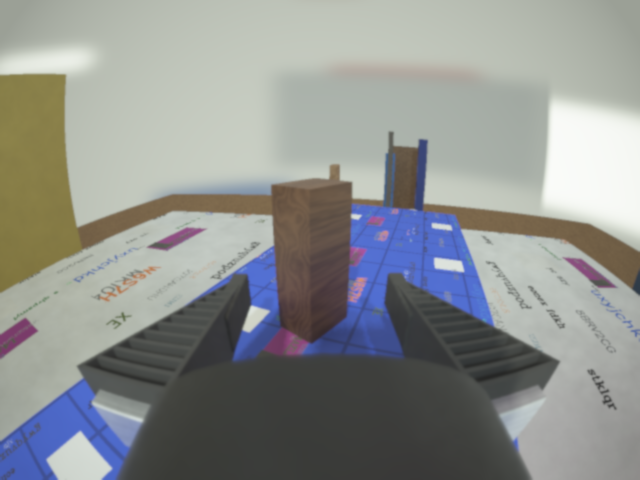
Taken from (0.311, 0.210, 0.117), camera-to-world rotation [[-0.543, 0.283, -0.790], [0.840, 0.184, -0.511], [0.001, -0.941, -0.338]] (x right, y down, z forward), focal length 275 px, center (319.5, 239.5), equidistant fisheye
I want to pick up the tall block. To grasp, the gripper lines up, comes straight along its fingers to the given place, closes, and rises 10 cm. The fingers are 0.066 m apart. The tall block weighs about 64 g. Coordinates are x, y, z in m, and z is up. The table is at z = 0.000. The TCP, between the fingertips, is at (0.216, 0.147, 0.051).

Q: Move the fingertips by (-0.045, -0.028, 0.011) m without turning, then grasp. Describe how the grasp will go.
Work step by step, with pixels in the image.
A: Open fingertips: (268, 233) and (370, 233)
Their height above the table: 0.062 m
Way in: clear.
The fingers overlap it by 0.035 m from their tips.
Width at the pads: 0.046 m
Once gripped, the pads press on it head-on.
Weight: about 64 g
Center of mass: (313, 259)
The pads can hold that.
Answer: It's held firmly, and lifts cleanly.
